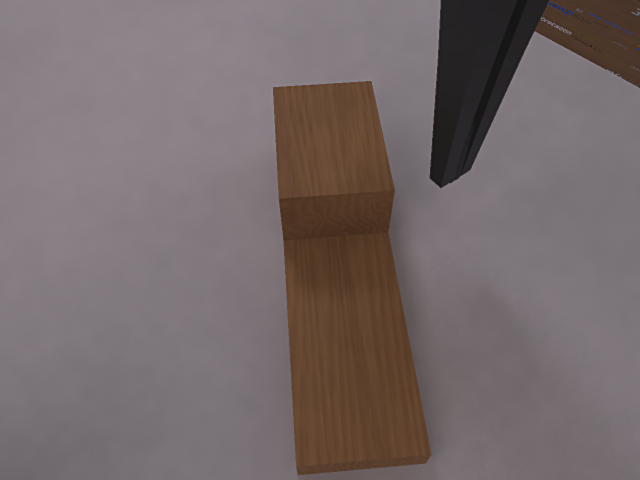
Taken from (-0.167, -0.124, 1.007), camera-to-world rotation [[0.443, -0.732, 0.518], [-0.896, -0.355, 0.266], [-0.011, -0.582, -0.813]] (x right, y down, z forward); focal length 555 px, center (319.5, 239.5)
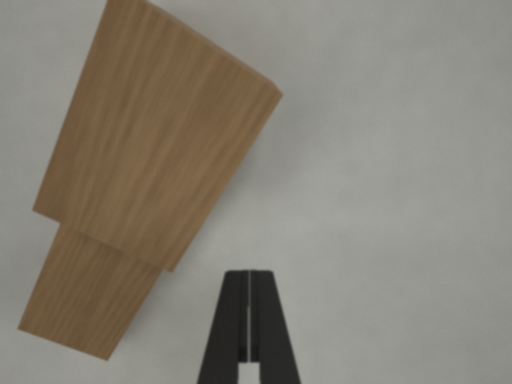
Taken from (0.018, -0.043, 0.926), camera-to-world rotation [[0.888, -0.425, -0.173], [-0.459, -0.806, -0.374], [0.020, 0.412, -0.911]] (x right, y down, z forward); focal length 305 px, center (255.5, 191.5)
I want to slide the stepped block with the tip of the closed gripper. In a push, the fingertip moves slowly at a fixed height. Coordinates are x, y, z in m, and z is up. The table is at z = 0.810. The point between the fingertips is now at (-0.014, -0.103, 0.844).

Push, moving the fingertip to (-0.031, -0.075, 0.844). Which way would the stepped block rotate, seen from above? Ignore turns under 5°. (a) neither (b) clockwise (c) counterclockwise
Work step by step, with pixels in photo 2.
The push goes from (249, 275) to (159, 232).
In photo 2, it goes mostly left.
The center of mass is at (142, 188). Projected to the push's height, it's at (122, 213).
The push's line passes through the center of mass.
Pushing left, through the center of mass, slides it with almost no turn.
Answer: a

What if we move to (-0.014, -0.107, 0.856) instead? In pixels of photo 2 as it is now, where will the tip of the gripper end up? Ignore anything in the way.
(255, 309)

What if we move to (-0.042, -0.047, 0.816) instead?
(111, 146)
